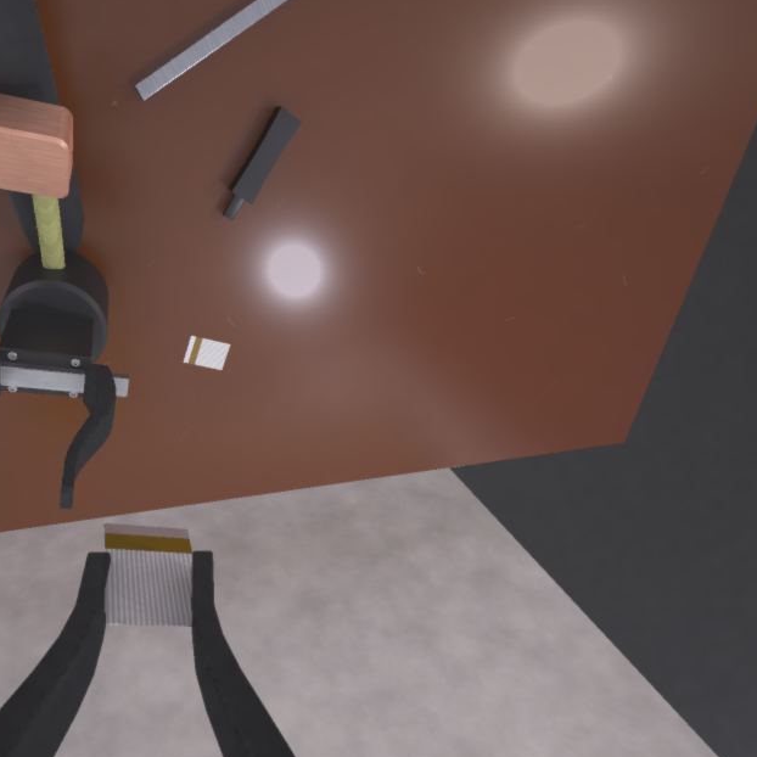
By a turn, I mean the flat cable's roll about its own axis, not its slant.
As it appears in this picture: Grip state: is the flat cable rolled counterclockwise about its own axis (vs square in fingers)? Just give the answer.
no
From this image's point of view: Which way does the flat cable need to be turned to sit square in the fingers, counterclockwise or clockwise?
counterclockwise
